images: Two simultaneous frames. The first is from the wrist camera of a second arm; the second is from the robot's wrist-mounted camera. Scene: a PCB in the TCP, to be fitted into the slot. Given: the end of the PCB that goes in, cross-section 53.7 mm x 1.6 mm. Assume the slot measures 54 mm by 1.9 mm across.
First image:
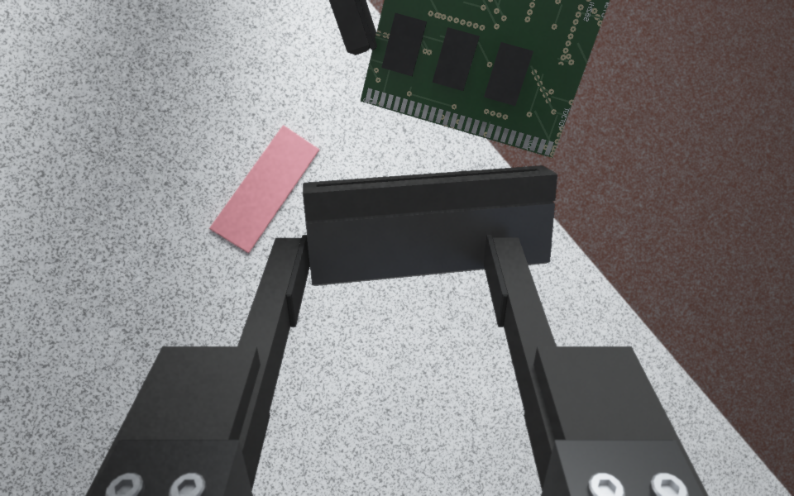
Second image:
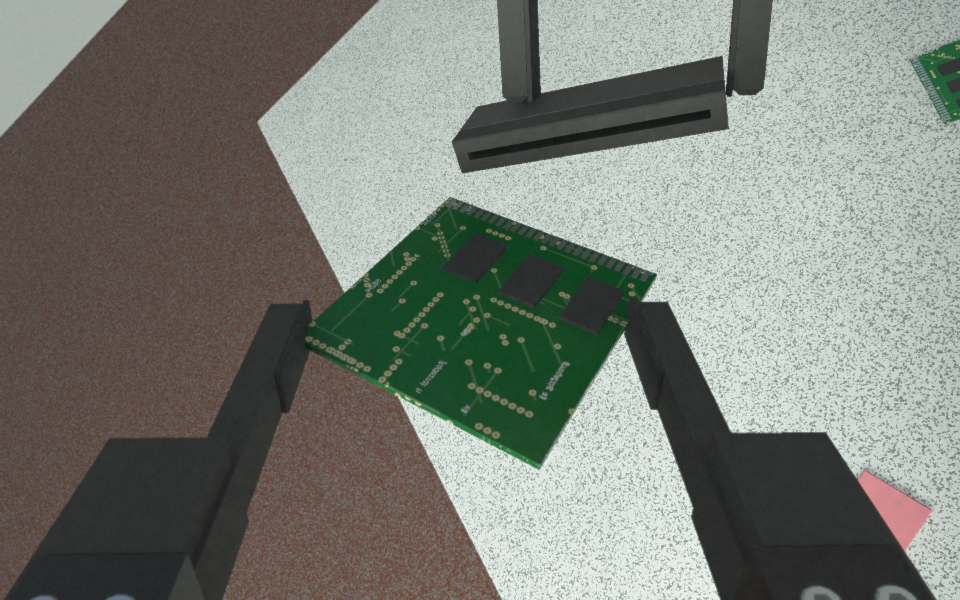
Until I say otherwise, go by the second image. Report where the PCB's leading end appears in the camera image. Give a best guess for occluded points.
x=547, y=235
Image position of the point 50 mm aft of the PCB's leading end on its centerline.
x=425, y=378
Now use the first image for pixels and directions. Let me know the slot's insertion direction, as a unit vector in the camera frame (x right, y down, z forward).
[0.03, 0.92, 0.38]
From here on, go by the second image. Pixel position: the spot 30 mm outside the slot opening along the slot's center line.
x=558, y=200
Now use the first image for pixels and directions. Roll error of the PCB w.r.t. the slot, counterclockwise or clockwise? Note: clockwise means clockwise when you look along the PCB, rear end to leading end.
Clockwise
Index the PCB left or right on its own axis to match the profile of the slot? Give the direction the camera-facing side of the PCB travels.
Right
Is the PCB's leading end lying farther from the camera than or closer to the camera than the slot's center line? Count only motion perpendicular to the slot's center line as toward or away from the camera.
Farther
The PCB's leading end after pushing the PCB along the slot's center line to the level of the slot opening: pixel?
x=454, y=156
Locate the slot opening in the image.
x=430, y=177
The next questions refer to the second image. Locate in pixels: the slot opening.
x=581, y=136
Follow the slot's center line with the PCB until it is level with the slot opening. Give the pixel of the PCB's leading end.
x=552, y=219
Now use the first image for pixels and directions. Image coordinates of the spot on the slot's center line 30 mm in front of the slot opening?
x=429, y=43
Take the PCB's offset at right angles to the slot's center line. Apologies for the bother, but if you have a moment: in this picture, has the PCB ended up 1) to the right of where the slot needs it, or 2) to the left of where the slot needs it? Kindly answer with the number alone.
1
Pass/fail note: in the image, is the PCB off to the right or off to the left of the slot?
Off to the right
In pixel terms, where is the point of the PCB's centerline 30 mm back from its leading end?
x=489, y=11
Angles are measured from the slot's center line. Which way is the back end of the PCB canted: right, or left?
It's canted right.
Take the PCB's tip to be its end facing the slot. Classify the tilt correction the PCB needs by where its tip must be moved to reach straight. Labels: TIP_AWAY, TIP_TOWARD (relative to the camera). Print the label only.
TIP_AWAY
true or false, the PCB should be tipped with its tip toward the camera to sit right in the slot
false
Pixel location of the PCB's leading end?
x=454, y=129
